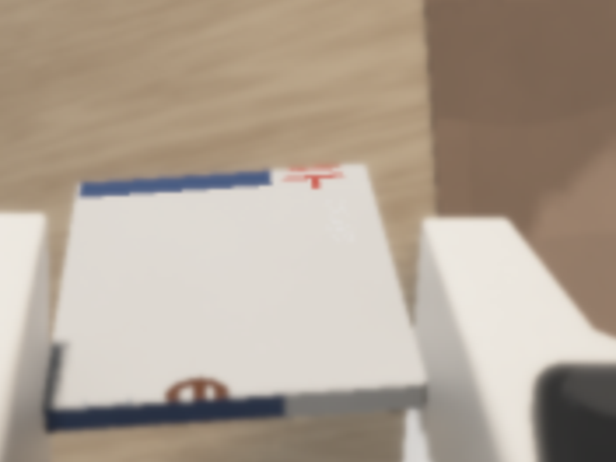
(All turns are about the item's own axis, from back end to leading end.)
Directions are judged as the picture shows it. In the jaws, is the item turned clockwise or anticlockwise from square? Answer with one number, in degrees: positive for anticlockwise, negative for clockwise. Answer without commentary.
5
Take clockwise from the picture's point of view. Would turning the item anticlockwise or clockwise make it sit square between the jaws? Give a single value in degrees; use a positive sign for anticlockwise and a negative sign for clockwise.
-5
